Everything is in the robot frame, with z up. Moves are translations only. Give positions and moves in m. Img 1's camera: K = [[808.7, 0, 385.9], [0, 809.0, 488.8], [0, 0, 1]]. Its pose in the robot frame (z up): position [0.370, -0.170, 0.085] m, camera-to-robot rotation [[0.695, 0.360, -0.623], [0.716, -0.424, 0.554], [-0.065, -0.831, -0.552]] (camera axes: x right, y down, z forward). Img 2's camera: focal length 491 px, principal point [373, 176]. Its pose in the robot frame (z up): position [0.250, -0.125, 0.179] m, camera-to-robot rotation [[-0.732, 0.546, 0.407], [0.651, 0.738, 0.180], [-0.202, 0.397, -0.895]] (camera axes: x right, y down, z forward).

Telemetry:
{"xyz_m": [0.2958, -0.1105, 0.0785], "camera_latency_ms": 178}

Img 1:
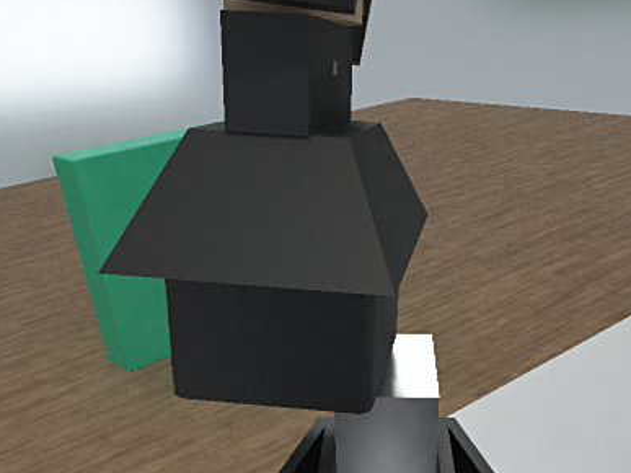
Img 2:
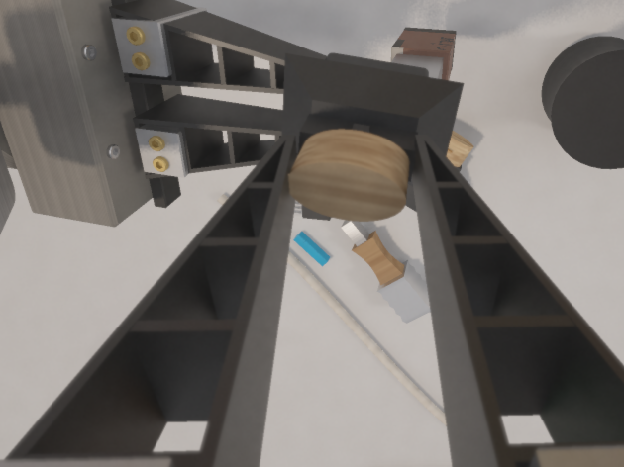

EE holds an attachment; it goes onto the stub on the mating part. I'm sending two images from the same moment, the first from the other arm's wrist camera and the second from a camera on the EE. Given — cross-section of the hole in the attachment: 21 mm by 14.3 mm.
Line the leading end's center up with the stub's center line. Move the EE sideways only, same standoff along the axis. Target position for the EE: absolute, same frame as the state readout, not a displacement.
[0.2993, -0.0986, 0.0778]

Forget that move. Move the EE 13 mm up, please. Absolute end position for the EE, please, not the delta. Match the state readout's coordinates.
[0.2958, -0.1105, 0.0915]
